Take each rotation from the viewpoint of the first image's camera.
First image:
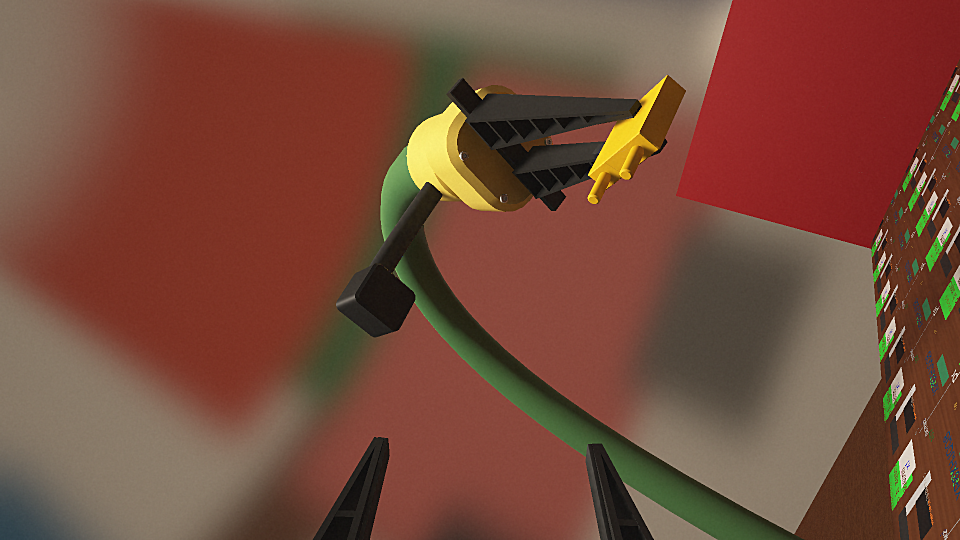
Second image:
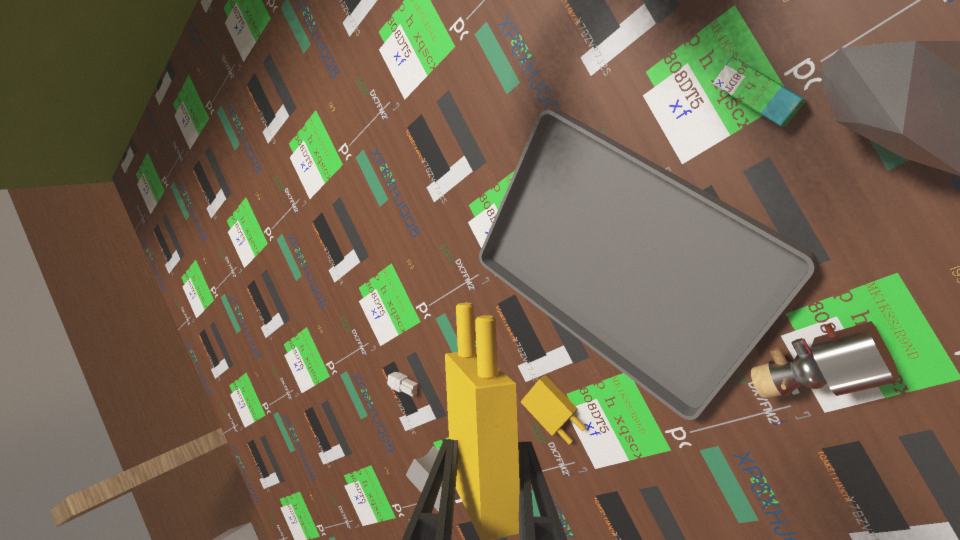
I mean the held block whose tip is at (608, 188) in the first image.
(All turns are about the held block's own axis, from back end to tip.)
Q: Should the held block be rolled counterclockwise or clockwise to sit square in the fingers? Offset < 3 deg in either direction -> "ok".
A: clockwise
